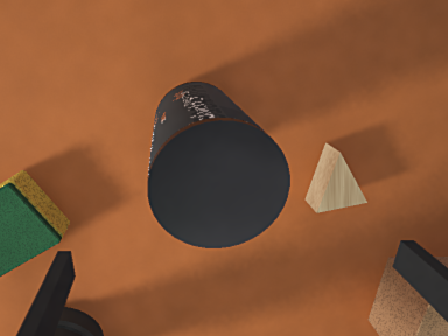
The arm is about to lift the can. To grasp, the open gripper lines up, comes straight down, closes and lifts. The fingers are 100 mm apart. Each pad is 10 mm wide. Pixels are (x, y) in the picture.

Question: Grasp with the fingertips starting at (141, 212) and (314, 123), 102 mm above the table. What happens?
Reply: It's held firmly, and lifts cleanly.
